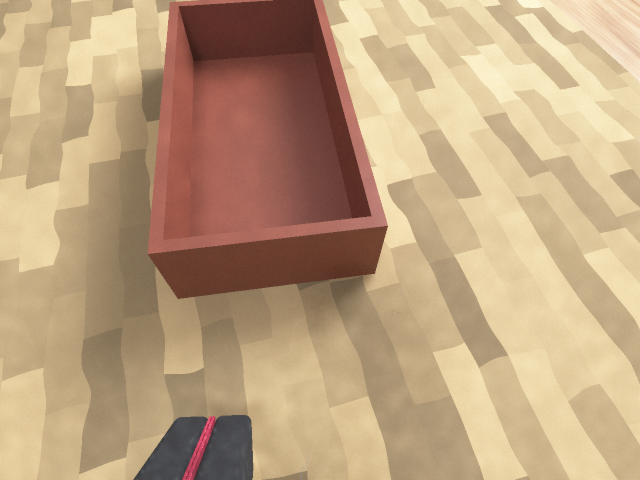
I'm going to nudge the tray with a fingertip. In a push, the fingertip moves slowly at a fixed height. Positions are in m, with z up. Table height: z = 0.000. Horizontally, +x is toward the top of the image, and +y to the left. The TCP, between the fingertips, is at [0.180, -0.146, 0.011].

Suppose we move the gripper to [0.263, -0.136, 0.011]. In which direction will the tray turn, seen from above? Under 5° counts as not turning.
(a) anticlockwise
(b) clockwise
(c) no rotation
b

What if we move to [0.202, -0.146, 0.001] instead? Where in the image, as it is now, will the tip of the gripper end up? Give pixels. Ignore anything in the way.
[230, 368]
